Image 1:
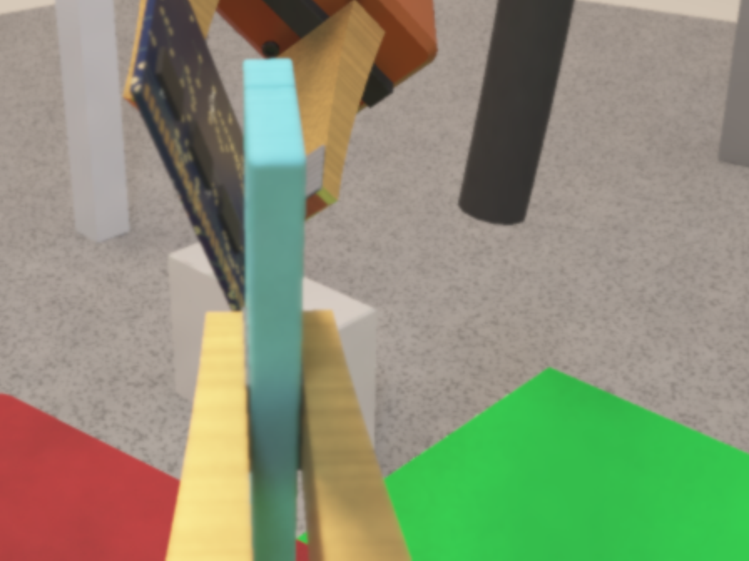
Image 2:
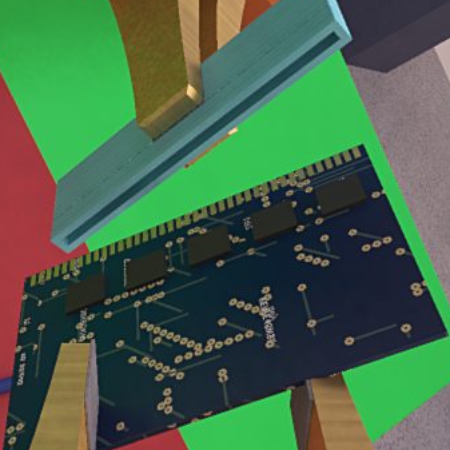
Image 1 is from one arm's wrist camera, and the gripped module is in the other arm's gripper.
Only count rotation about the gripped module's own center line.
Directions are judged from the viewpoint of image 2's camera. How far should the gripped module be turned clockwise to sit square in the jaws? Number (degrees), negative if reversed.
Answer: +25
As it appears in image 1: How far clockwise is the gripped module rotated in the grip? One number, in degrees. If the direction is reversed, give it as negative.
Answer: +25
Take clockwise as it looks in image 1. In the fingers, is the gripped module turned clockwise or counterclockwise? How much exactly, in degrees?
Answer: 25 degrees clockwise
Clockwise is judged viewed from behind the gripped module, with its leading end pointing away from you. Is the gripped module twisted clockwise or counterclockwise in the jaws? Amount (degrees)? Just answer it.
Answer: 25 degrees counterclockwise
